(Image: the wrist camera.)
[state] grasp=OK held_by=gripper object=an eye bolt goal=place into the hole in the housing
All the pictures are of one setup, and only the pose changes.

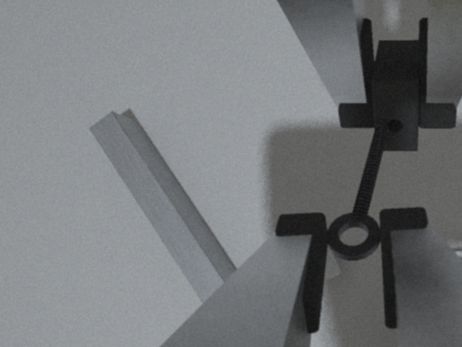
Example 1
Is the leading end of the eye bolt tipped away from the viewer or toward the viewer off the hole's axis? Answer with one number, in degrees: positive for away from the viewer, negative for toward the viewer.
-11
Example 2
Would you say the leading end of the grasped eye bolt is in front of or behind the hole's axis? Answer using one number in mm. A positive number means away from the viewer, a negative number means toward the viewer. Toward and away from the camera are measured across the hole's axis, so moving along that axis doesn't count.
1
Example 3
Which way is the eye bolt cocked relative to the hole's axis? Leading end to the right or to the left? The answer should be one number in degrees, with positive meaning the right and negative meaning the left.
5

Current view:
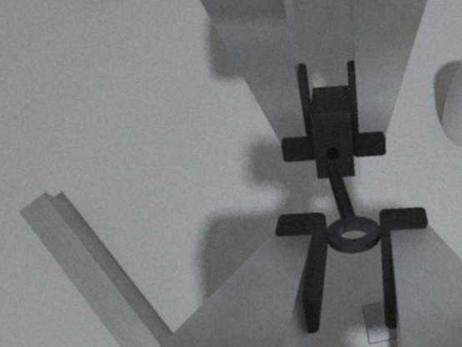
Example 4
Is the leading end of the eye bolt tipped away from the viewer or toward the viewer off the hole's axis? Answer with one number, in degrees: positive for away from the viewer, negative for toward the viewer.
1
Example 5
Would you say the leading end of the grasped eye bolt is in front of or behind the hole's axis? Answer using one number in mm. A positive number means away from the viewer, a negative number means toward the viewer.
-1
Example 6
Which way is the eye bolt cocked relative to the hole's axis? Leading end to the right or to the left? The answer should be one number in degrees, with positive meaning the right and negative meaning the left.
-8

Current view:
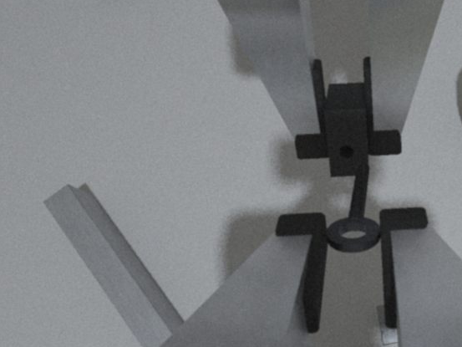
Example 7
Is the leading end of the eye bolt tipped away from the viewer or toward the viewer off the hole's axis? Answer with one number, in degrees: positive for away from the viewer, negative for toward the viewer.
1
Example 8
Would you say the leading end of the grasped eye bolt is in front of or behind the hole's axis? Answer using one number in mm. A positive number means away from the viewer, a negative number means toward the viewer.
1
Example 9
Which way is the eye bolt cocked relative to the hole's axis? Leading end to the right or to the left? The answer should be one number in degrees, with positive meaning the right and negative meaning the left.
4

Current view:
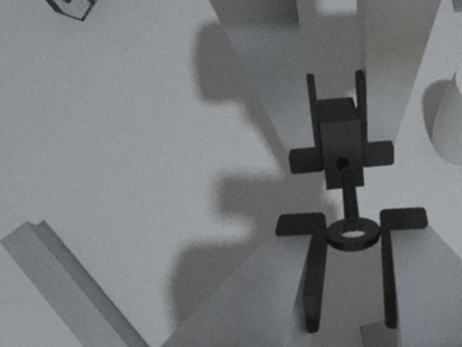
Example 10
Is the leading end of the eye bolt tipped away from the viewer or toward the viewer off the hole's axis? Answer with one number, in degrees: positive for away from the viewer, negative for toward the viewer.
1
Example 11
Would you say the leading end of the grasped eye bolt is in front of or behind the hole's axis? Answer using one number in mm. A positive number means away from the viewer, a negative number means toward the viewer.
0
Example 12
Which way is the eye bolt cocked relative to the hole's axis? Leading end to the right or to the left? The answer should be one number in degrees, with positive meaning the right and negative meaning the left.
2

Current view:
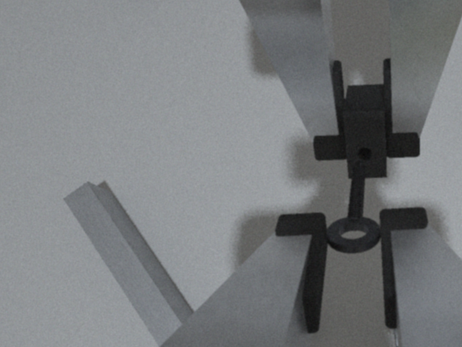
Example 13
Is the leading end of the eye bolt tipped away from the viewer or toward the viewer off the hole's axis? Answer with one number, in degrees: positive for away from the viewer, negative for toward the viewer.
0
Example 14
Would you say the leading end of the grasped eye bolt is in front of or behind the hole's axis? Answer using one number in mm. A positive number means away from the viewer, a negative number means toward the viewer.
0
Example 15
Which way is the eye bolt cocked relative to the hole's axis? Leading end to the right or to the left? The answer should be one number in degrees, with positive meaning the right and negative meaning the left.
0

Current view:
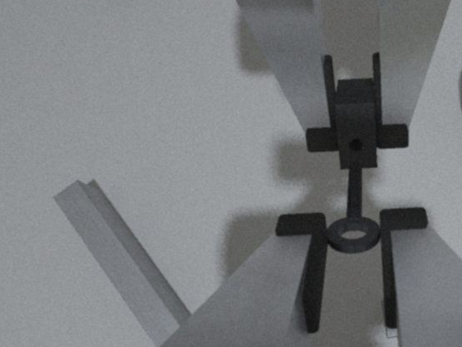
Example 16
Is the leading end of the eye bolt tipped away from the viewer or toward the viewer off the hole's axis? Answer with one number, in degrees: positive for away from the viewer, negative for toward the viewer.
0
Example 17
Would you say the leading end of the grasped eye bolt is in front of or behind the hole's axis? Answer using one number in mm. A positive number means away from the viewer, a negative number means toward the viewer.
0
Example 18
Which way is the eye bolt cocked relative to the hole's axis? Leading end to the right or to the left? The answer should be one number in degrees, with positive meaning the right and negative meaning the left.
0

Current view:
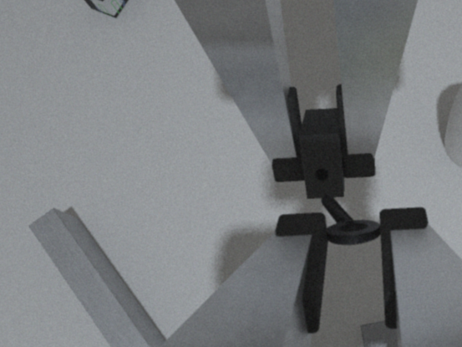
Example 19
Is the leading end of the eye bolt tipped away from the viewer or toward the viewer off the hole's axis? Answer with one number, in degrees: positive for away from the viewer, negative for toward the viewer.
17
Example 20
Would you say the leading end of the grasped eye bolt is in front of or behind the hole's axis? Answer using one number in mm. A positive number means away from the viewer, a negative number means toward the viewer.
2
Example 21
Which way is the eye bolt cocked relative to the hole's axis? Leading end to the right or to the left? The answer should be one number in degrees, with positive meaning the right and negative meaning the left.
-10

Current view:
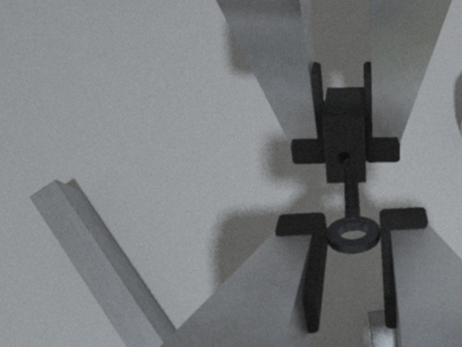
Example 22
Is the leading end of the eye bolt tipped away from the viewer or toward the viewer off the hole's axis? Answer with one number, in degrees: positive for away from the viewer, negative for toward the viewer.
0
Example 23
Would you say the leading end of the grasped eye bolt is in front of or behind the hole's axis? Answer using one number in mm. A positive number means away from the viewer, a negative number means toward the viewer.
0
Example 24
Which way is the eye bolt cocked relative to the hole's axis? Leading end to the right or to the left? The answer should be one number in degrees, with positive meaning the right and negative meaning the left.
-2
